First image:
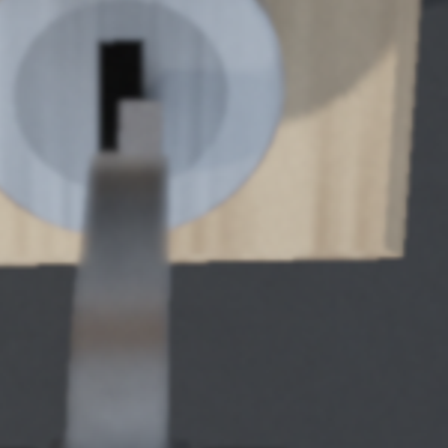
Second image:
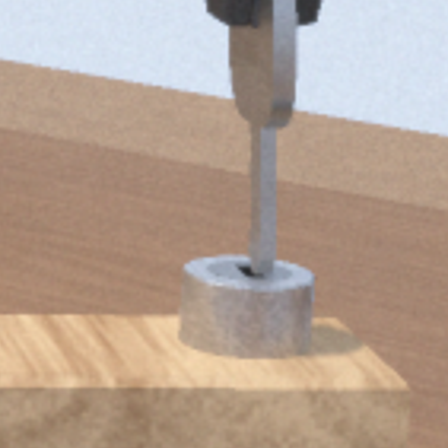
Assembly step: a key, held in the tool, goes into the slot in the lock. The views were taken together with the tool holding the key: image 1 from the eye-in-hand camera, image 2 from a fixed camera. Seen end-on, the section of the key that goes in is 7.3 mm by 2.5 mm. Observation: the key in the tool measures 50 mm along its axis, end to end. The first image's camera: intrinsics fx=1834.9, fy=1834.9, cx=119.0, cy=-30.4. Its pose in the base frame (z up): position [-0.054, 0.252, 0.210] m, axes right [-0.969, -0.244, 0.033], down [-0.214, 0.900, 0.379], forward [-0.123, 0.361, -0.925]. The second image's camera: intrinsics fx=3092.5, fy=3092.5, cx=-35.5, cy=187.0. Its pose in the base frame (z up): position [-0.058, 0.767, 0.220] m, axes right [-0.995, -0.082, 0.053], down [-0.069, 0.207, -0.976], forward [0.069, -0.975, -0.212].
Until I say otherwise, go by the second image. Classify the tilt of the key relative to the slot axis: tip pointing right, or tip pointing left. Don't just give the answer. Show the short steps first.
Tip at (261, 273)
30 mm back along its center line: (261, 81)
If it were straight, that would be at (276, 82)
The difference has a component of 14.6 px left
At about 6.6 px/mm, that's 14.6 / 6.6 = 2.2 mm
Its rear end leans asin(2.2 / 30) = 4° that way, so its tip points right
Final answer: Right
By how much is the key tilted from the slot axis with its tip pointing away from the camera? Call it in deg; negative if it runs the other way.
-1
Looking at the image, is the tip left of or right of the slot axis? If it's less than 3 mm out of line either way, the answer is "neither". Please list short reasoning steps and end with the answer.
Tip at (261, 273), slot at (249, 271)
Gap along the axis ≈ 0.3 mm
Pushed straight in, it lands at (261, 275)
Its miss has a component of 12.8 px right
Scale that way ≈ 6.51 px/mm
Offset = 12.8 / 6.51 = 2.0 mm
Final answer: neither
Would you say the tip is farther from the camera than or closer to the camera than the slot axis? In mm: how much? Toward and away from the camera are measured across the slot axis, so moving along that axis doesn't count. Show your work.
The second image: tip at (261, 273), slot at (249, 271)
The first image: tip at (142, 133), slot at (121, 96)
Let g be the gap along the axis, d the offset away from the second image's camera, and s the offset to the right in the second image
s ≈ 2.0 mm
In the second image it looks -0.2 mm out along the axis: 0.97 g + 0.23 d = -0.2
In the first image it looks 2.4 mm out along the axis: 0.44 g - 0.84 d + 0.3 s = 2.4
Solving: g = 0.3 mm, d = -2.0 mm
Final answer: 2.0 mm closer
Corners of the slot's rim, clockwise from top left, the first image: (96, 39), (145, 38), (144, 152), (97, 153)
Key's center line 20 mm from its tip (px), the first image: (134, 298)
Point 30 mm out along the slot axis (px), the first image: (142, 381)
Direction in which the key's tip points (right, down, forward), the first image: [0.03, -0.35, 0.94]
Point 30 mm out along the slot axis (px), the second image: (263, 80)
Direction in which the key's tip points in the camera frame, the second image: [0.02, 0.98, 0.19]
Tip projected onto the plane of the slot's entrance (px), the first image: (142, 131)
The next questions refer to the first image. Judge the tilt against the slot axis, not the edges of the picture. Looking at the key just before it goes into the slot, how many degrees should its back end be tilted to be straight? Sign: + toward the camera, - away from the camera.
-2°
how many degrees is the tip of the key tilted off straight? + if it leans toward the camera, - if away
-2°
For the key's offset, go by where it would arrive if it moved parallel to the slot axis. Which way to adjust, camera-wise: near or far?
Near.
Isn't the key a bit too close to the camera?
No
